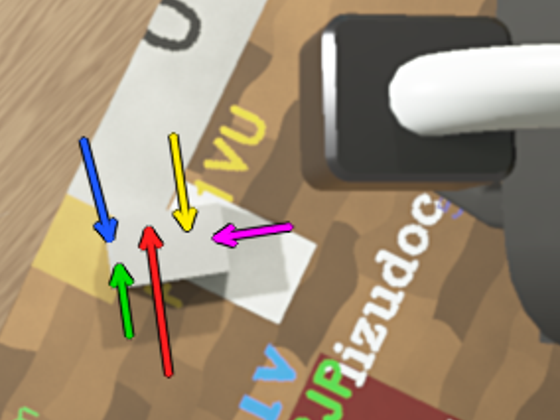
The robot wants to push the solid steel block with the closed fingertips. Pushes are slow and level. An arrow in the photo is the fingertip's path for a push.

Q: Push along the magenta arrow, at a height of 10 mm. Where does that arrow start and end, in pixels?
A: From (289, 226) to (217, 237)

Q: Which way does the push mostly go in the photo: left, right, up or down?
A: left

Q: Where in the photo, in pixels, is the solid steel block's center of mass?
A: (167, 245)

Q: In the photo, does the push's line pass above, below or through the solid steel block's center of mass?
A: Through it

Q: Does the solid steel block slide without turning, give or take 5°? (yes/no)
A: yes
